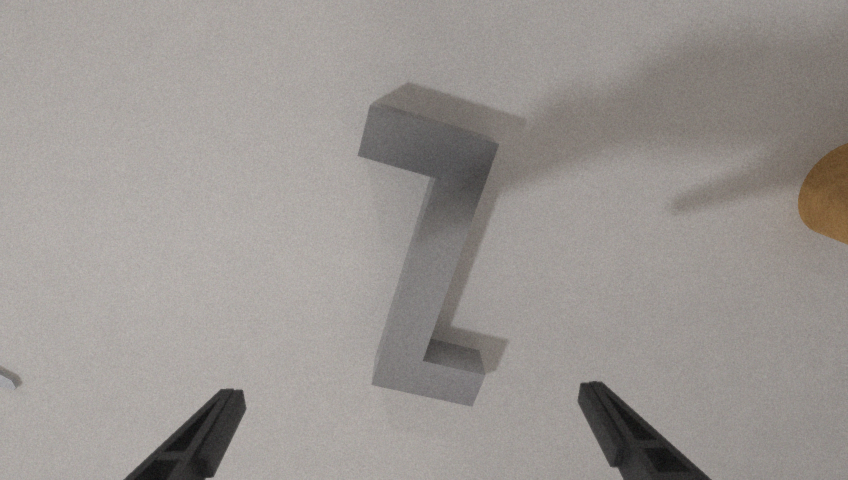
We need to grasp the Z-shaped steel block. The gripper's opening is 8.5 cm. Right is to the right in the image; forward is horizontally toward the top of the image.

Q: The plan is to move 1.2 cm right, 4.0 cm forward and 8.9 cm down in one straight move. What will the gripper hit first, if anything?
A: The table

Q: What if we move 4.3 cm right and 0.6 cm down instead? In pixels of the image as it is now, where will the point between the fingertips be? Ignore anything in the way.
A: (571, 376)

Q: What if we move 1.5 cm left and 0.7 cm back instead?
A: (354, 416)
